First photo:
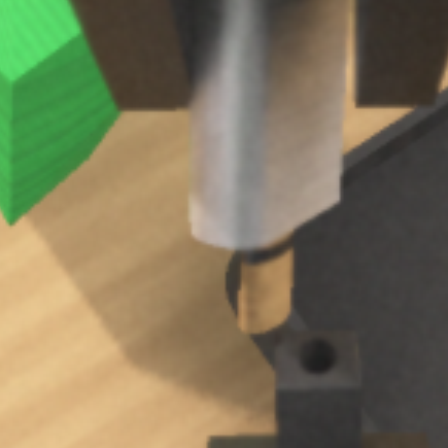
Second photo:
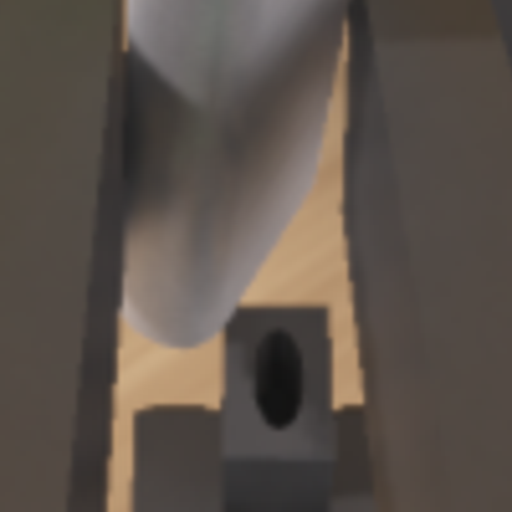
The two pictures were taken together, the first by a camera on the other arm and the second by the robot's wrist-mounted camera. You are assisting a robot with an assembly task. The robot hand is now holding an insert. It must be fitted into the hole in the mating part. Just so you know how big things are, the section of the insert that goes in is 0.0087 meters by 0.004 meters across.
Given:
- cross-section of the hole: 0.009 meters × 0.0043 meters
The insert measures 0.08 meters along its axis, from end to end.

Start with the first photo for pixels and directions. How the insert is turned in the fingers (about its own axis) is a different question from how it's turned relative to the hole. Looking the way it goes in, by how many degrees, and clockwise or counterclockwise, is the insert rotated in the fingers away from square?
It's rotated 30° clockwise away from square.

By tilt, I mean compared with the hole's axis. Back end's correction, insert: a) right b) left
b

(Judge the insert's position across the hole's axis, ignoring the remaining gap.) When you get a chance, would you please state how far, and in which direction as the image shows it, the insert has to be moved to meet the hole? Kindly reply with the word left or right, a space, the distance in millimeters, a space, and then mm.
right 5.6 mm

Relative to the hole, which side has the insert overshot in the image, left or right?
Left

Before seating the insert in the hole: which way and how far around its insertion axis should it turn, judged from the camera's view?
counterclockwise 30°

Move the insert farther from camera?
No

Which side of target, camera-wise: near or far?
Far.
